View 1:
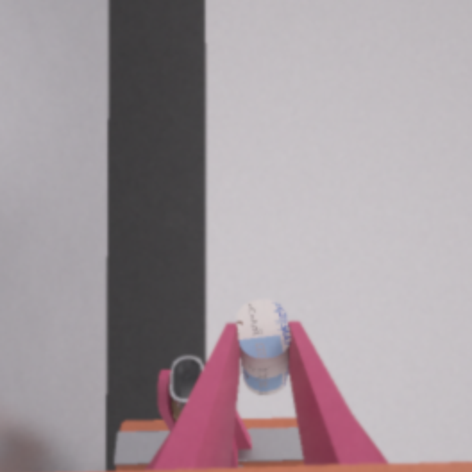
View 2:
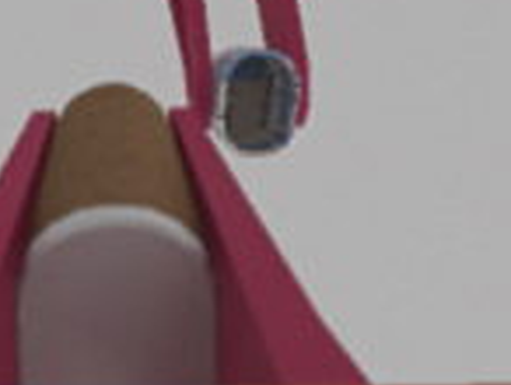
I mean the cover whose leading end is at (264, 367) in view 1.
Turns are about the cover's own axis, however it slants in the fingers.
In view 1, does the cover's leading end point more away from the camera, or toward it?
away
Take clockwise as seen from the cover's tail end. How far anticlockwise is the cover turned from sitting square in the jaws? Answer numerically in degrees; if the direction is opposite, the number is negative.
6
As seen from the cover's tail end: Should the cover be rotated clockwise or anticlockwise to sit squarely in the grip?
clockwise
